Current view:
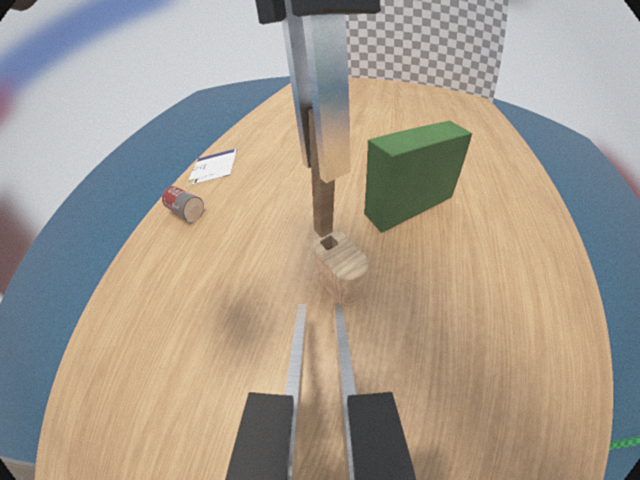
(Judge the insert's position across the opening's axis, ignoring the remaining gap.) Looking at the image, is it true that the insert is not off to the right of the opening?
Yes
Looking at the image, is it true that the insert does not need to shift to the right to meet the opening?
No
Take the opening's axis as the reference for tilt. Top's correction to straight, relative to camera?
3.1° away from the camera.
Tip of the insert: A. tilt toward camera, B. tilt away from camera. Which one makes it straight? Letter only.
A
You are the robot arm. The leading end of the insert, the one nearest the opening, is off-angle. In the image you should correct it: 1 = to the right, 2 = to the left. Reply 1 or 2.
1
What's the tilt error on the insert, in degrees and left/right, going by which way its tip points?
4.1° left
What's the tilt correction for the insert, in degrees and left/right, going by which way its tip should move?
4.1° right
